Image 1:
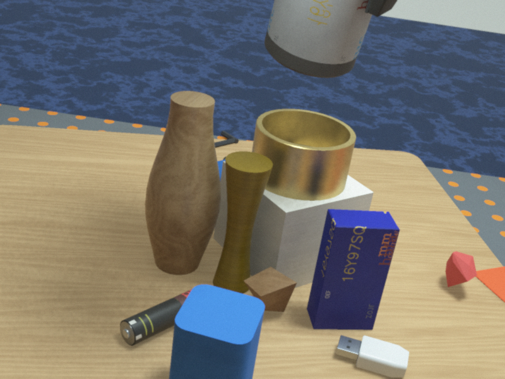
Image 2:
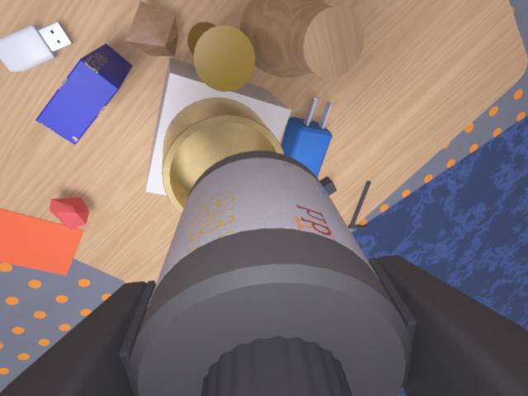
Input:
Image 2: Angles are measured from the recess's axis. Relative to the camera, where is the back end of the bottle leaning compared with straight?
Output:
Toward the camera
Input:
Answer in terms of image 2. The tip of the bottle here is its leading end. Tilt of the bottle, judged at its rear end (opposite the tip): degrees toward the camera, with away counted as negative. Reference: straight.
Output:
9°
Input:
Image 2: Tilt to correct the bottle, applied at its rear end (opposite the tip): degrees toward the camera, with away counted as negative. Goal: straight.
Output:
-9°
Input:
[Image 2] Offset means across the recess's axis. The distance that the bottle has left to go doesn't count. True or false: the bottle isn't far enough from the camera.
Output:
True
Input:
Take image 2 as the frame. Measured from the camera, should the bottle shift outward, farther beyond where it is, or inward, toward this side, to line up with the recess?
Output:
Outward
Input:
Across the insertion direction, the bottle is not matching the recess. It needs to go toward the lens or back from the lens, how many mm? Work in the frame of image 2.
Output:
Back from the lens, 3 mm.
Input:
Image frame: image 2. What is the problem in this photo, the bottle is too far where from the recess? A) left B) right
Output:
B
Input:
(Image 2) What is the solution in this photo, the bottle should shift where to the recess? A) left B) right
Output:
A
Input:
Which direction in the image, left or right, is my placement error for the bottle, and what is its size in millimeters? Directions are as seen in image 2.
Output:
Right, 6 mm
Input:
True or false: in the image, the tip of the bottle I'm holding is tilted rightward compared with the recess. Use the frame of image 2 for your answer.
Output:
True
